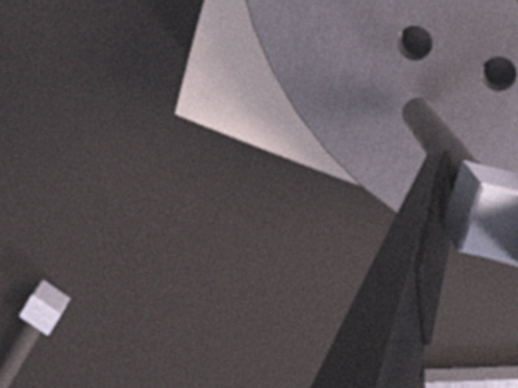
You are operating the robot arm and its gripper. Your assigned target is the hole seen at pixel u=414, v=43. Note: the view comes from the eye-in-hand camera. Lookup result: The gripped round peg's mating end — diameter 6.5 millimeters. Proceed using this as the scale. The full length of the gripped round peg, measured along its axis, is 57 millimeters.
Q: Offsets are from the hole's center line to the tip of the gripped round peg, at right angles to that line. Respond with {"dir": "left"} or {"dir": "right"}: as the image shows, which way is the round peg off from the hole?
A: {"dir": "right"}
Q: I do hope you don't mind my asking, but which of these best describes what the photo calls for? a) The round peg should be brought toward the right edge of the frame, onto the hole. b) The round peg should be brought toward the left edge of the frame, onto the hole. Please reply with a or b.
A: b
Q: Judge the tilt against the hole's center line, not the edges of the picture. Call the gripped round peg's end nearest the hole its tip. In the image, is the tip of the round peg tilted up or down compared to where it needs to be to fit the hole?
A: up
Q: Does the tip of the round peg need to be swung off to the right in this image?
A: Yes.
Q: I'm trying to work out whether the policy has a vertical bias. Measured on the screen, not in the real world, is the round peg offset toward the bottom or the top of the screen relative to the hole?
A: Bottom
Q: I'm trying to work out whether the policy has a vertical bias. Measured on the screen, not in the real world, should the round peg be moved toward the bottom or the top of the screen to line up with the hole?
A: Top
